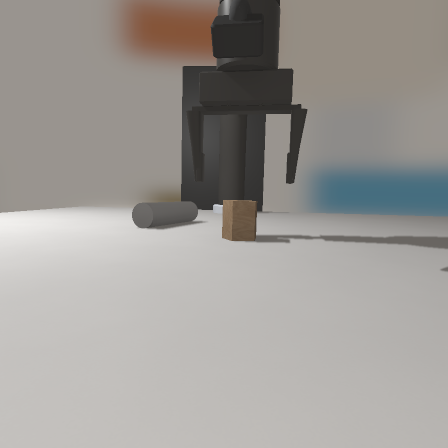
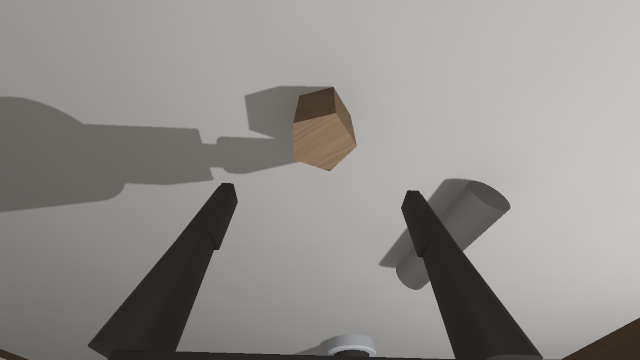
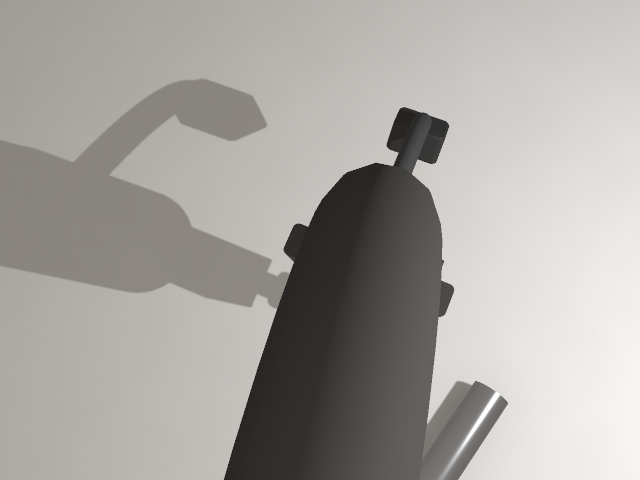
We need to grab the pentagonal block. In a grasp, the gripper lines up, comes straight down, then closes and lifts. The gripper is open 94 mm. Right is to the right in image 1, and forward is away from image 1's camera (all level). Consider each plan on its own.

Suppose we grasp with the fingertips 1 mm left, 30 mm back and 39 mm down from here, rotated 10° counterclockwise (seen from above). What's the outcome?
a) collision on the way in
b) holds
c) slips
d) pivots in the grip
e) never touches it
b

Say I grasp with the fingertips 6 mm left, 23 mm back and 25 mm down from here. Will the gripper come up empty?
No

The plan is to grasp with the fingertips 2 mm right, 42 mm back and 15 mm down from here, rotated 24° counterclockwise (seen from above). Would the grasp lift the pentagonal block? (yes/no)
no

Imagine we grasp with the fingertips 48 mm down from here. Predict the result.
A finger catches its edge, and pushes it aside.

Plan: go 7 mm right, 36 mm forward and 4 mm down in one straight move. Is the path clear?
Yes

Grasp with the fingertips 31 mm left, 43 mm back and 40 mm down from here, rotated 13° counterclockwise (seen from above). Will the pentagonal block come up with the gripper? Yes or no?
No

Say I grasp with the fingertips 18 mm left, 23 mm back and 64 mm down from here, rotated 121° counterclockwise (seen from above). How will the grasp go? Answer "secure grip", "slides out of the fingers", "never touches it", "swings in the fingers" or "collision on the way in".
collision on the way in

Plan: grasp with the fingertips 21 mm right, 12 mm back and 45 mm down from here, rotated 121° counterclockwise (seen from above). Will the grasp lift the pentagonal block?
No
